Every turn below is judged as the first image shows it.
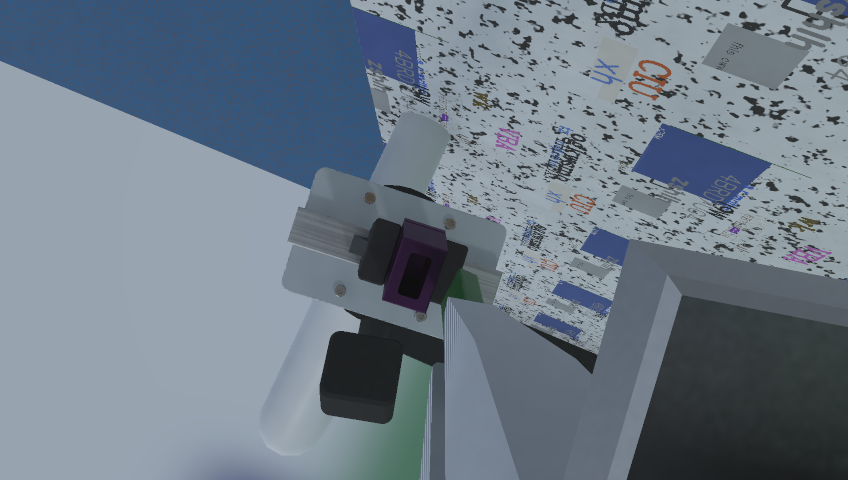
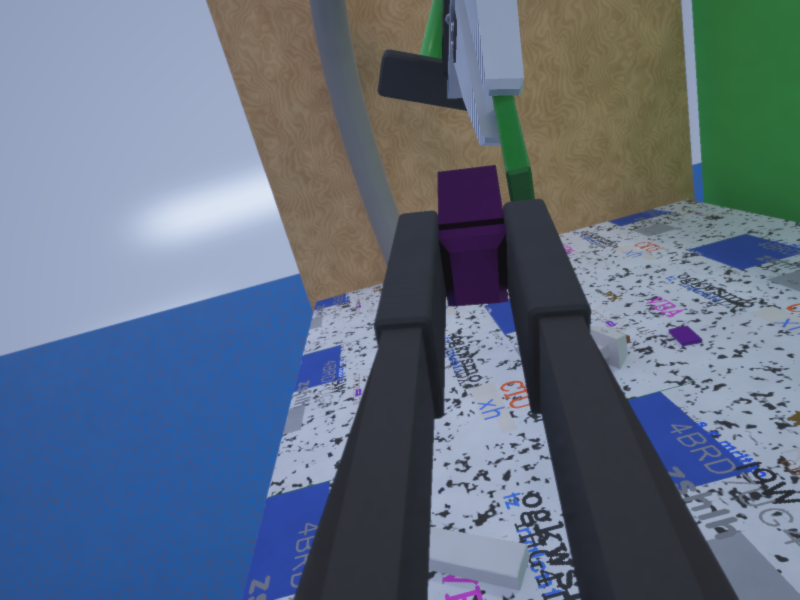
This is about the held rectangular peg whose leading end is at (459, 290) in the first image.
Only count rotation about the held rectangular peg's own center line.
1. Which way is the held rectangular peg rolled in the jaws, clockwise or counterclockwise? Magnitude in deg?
Clockwise, 14 deg
